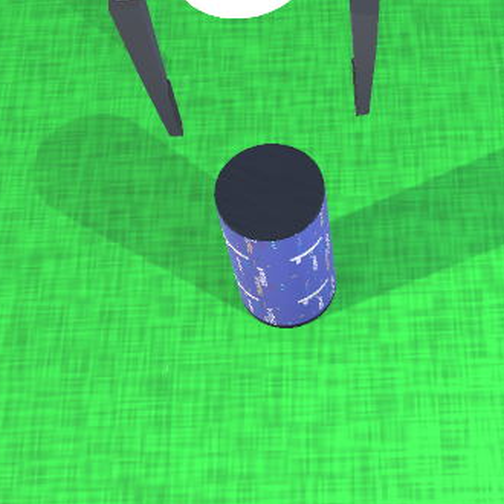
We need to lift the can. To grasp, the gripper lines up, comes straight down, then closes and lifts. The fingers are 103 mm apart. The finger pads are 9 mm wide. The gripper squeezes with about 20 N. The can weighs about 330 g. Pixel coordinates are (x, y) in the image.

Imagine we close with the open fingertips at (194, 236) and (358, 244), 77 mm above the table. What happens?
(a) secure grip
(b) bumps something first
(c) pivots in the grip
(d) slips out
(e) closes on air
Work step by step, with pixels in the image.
Way in: clear.
The fingers overlap it by 45 mm from their tips.
Width at the pads: 64 mm
Once gripped, the pads press on it about 5° from head-on.
Weight: about 330 g
Center of mass: (279, 240), 9 mm horizontally from the middle of where it's gripped
The pads can hold that.
Answer: a
